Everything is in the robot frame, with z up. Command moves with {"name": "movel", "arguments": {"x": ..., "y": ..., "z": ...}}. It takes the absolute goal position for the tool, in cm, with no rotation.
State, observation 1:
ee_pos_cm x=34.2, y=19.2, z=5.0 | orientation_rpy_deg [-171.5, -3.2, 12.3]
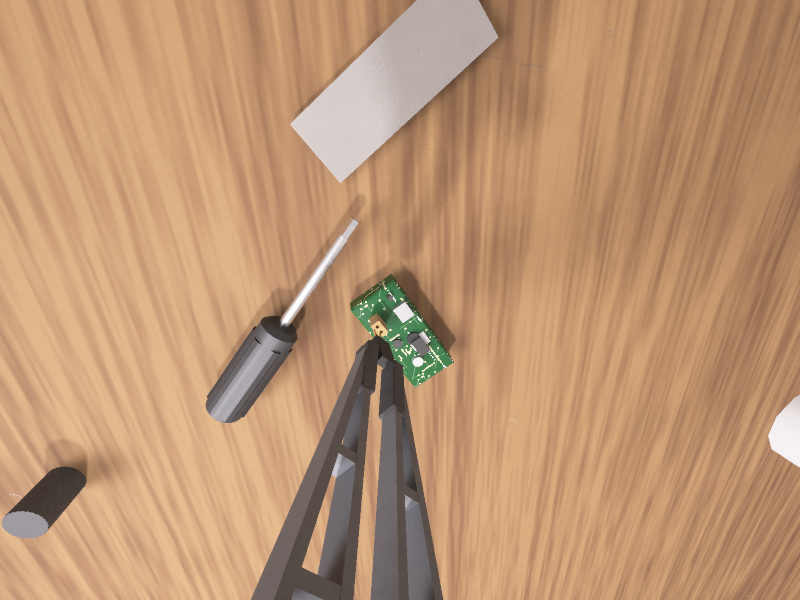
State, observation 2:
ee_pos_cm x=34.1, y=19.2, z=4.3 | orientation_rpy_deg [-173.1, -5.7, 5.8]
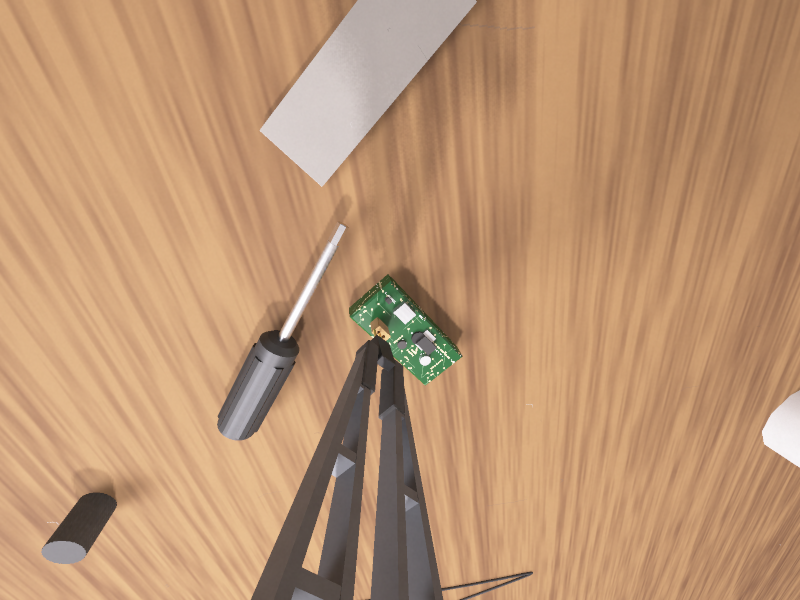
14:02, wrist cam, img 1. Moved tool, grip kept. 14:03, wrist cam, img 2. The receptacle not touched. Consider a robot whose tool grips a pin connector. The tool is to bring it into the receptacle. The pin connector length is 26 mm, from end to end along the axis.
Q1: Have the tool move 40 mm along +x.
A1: {"name": "movel", "arguments": {"x": 38.1, "y": 19.2, "z": 4.3}}

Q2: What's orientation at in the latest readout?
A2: [-173.1, -5.7, 5.8]

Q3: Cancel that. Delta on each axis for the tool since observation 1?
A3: x=-0.1, y=0.0, z=-0.7
